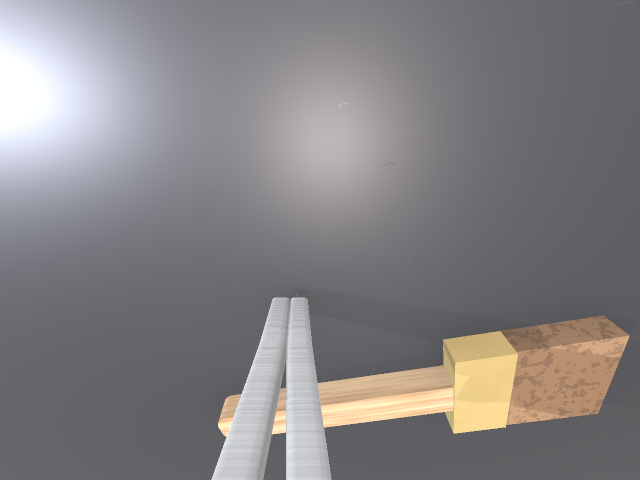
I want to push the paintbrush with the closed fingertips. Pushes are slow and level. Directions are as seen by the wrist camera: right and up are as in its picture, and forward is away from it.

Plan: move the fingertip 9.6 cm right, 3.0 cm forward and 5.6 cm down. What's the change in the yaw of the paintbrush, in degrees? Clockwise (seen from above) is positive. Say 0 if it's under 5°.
0

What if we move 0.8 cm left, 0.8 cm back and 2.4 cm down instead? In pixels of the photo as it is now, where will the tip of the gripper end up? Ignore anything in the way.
[267, 373]
